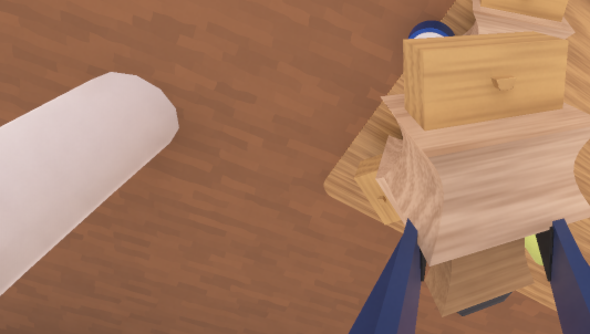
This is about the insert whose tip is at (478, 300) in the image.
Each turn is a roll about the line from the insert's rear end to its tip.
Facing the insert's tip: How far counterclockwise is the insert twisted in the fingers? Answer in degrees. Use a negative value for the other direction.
-24
